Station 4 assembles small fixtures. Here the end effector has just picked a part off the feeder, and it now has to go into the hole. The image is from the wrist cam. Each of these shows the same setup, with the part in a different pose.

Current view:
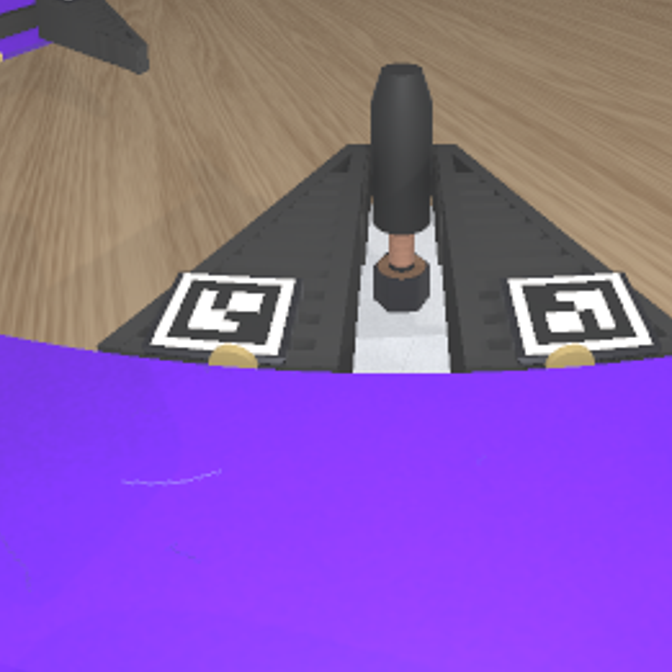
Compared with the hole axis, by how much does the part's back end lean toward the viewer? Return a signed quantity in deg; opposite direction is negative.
0
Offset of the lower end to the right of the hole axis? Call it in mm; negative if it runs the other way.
0
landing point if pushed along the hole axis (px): (401, 265)

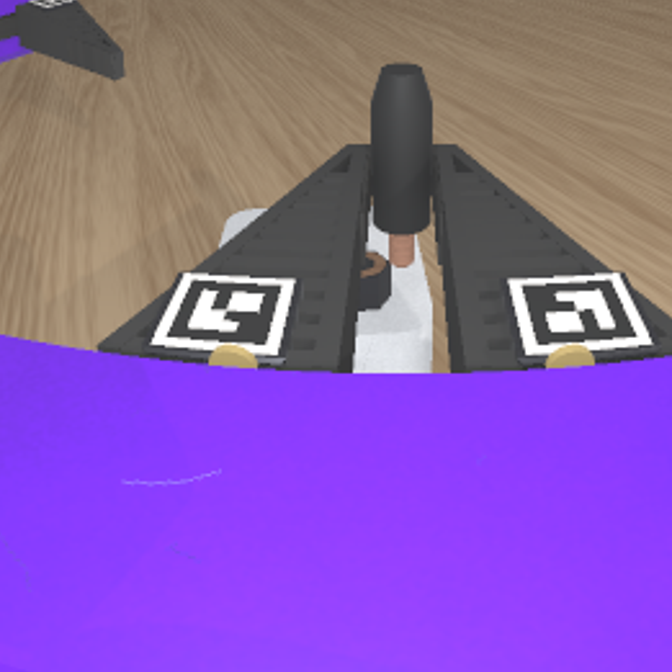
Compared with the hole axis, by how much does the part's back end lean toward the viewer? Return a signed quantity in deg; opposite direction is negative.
1
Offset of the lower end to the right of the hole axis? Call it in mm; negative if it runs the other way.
9
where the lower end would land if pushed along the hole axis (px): (401, 263)

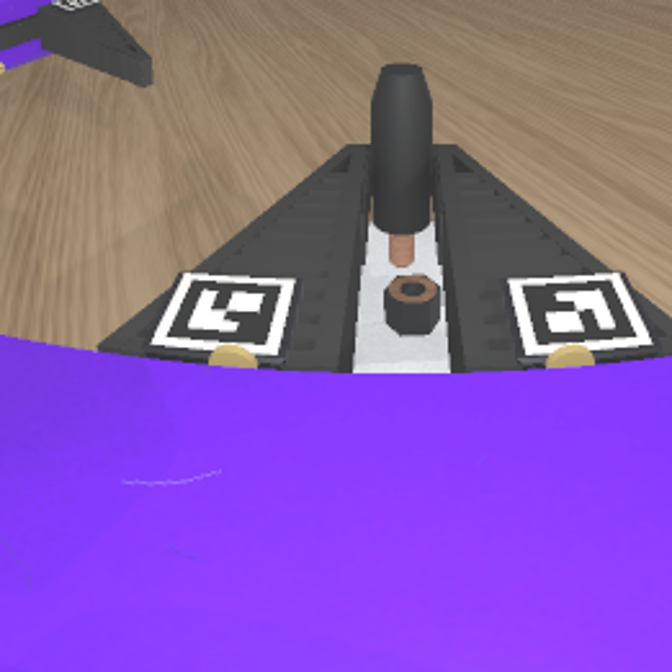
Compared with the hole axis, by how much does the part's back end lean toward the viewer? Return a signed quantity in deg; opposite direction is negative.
0
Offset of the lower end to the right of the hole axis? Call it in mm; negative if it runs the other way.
-3
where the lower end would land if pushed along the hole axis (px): (401, 279)

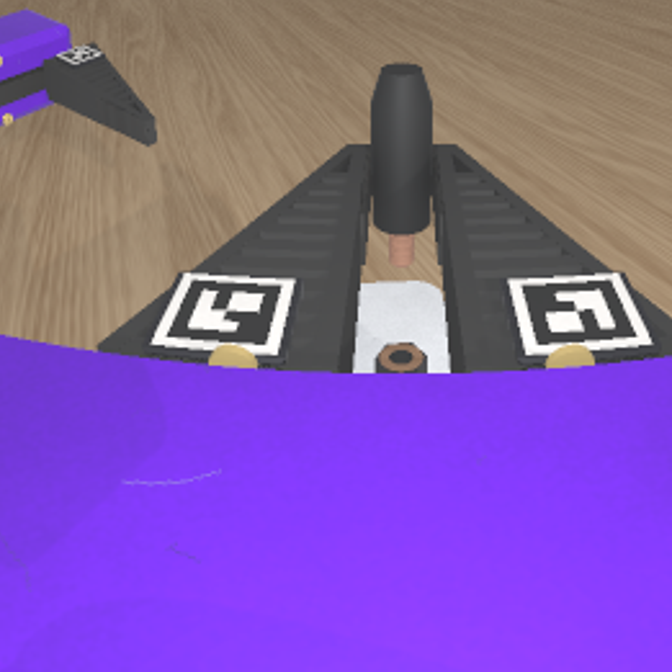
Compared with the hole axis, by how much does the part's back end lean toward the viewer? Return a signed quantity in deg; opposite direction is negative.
0
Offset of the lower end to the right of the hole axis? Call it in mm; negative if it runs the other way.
0
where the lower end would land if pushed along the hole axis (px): (401, 357)

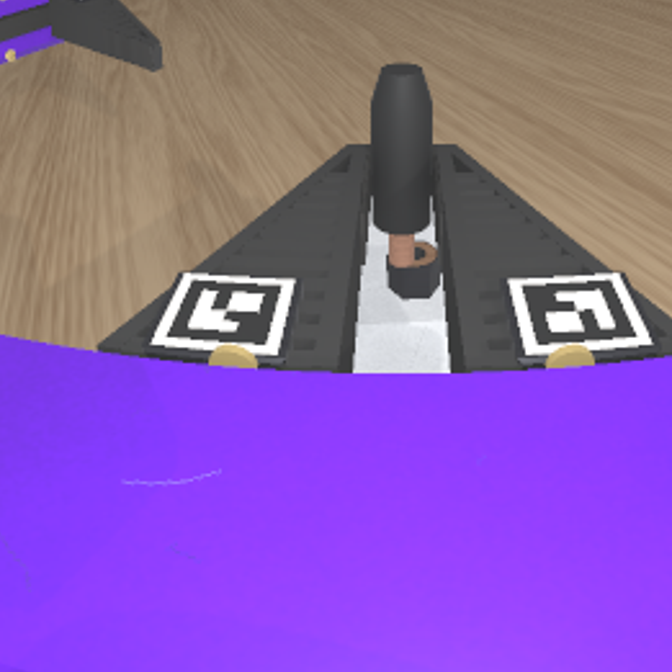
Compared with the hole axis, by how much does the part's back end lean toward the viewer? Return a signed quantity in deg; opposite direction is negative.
0
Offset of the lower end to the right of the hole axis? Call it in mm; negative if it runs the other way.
-3
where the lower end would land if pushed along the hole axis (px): (401, 269)

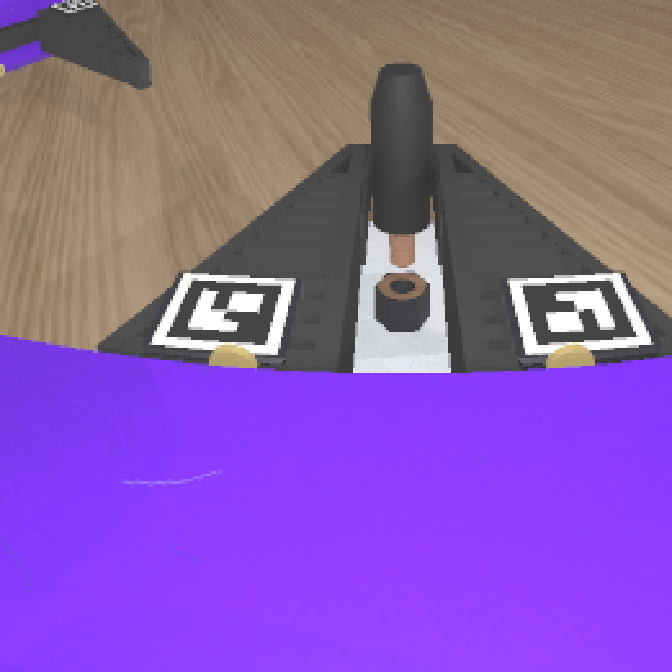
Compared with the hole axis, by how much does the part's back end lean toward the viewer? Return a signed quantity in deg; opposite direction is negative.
0
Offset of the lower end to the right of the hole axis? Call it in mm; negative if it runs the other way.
0
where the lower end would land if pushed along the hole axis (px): (402, 286)

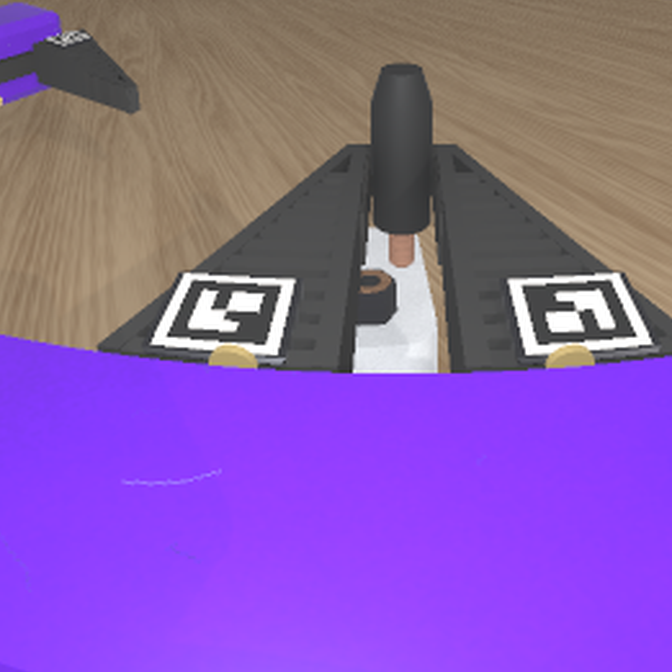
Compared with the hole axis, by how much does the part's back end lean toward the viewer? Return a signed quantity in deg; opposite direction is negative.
4
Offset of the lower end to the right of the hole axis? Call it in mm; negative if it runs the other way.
8
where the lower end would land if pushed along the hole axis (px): (403, 294)
